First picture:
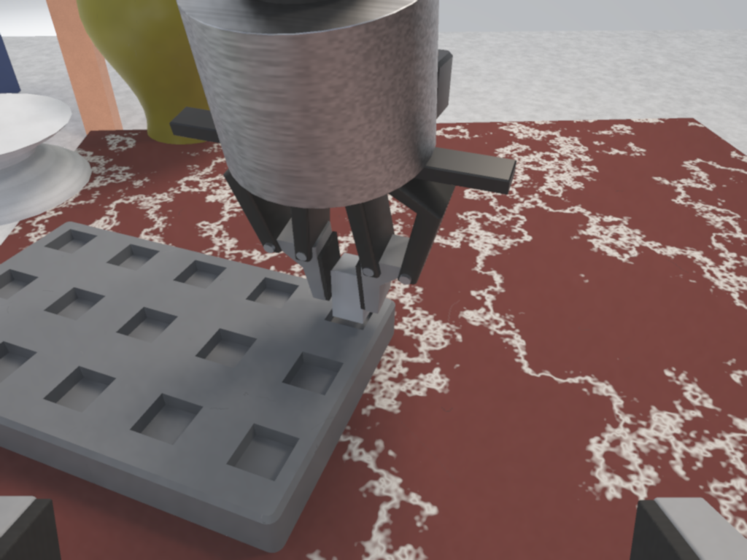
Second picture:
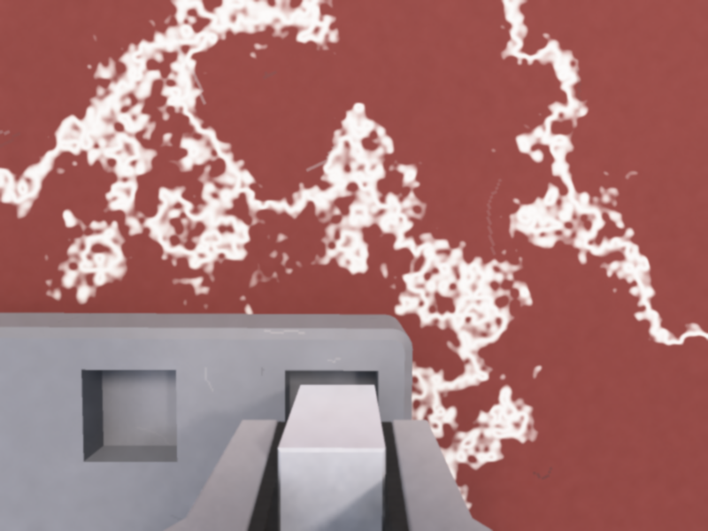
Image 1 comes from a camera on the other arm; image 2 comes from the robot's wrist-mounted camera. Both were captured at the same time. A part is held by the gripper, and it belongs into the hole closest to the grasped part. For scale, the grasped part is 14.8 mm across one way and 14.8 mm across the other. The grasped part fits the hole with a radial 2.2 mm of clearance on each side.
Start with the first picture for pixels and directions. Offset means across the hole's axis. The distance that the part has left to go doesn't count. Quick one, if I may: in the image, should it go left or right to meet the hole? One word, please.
left
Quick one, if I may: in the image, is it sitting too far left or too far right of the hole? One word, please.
right
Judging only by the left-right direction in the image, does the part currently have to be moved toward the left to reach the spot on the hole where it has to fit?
Yes
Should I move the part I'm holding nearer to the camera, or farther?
I should move it farther.
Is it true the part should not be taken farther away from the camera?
No
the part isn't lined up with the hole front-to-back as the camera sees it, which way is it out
forward, toward the camera
